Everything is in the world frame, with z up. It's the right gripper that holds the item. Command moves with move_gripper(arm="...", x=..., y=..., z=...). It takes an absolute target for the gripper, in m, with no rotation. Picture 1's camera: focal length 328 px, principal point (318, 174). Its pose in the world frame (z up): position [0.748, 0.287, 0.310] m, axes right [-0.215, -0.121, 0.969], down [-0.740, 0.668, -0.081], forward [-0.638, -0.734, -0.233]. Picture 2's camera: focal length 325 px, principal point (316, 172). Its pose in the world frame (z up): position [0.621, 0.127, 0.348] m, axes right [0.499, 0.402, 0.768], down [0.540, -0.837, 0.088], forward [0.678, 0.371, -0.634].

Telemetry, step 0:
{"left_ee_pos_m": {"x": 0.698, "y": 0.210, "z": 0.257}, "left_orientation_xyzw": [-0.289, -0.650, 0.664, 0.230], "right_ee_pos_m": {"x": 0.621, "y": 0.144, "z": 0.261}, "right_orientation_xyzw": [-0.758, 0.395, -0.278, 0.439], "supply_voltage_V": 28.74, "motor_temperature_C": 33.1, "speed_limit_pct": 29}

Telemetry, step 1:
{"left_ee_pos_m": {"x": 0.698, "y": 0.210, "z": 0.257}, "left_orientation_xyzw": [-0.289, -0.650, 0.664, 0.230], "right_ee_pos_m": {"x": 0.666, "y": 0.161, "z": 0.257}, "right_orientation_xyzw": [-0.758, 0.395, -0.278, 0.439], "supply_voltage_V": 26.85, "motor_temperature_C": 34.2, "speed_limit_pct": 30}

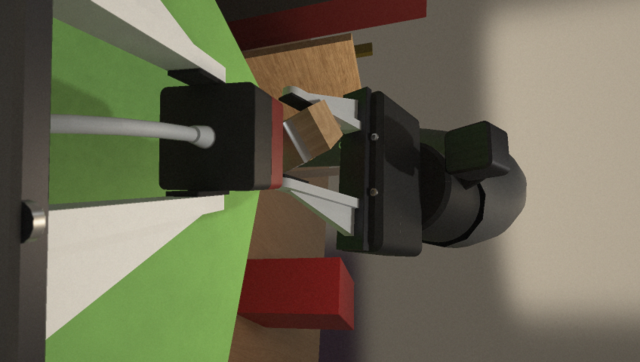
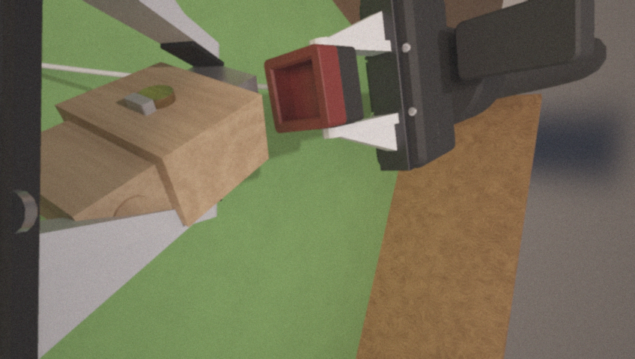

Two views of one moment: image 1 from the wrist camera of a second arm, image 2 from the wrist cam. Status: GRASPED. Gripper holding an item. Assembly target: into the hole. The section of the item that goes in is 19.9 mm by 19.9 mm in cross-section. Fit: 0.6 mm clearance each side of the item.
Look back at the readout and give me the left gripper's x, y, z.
{"x": 0.698, "y": 0.210, "z": 0.257}

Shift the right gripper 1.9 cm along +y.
move_gripper(arm="right", x=0.666, y=0.180, z=0.257)

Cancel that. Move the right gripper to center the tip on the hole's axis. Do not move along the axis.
move_gripper(arm="right", x=0.666, y=0.161, z=0.255)
